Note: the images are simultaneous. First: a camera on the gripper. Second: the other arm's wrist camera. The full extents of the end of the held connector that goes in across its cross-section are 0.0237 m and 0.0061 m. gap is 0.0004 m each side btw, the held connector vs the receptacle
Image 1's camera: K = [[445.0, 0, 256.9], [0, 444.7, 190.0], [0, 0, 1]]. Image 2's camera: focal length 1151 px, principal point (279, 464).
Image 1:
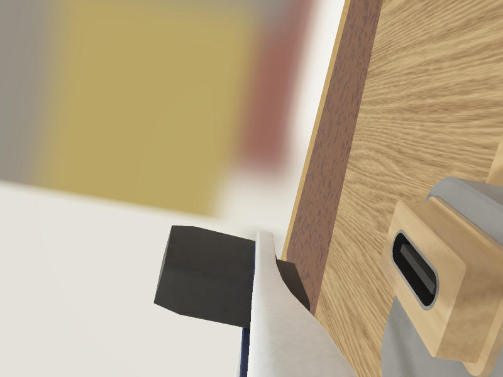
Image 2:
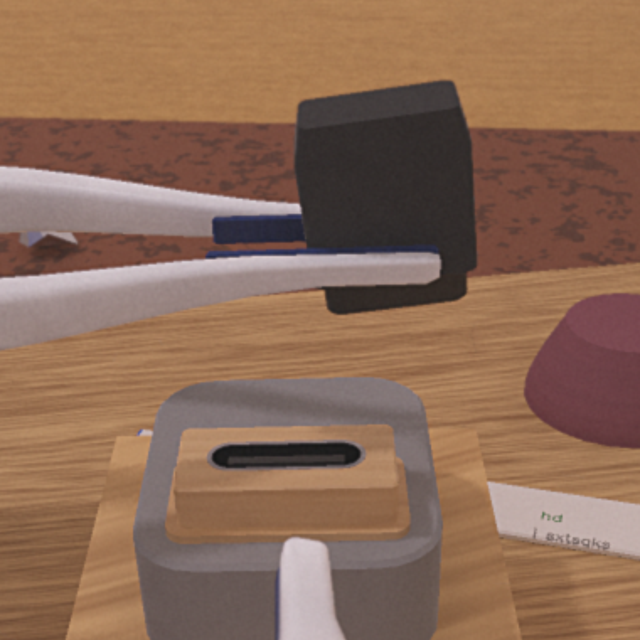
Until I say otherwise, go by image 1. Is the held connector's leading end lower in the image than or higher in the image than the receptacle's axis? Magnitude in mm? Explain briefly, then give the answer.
Leading end at (298, 291), receptacle at (412, 265)
Gap along the axis ≈ 17.7 mm
Pushed straight in, it lands at (365, 302)
Its miss has a component of 43.1 px toward the bottom of the picture
Scale that way ≈ 4.42 px/mm
Offset = 43.1 / 4.42 = 9.8 mm
Answer: lower, 9.8 mm
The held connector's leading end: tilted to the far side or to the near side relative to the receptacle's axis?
far side
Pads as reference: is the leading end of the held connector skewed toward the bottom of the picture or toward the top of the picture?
down
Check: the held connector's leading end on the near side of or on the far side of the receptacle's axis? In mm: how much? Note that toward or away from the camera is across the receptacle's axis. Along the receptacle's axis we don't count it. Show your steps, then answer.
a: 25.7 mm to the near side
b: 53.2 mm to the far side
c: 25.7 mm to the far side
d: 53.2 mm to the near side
Image 1: leading end at (298, 291), receptacle at (412, 265)
Image 2: leading end at (396, 299), receptacle at (286, 455)
Let g be the gap along the axis, d the offset away from image 1's camera, and s the offset downward in image 1
s ≈ 9.8 mm
In image 1 it looks 26.1 mm out along the axis: 0.92 g + 0.39 d - 0.02 s = 26.1
In image 2 it looks 19.7 mm across the axis (right is positive): 0.92 d - 0.4 s = 19.7
Solving: g = 17.7 mm, d = 25.7 mm
Answer: c
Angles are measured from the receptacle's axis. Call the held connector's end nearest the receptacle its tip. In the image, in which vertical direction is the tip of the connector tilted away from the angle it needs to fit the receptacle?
Down
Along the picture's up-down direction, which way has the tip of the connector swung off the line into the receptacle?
Downward
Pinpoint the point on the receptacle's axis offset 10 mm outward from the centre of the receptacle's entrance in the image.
(364, 257)
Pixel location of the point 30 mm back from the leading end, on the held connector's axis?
(182, 265)
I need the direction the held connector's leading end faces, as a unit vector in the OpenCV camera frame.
[0.95, 0.25, 0.19]
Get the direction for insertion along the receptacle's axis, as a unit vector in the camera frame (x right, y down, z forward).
[0.98, 0.18, 0.05]
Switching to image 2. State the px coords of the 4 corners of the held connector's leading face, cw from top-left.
(327, 297), (464, 280), (468, 300), (327, 317)
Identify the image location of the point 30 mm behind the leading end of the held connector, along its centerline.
(379, 132)
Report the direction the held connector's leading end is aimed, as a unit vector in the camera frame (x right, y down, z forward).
[0.15, 0.74, 0.65]
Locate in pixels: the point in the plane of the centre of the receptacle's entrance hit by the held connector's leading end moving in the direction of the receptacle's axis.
(394, 389)
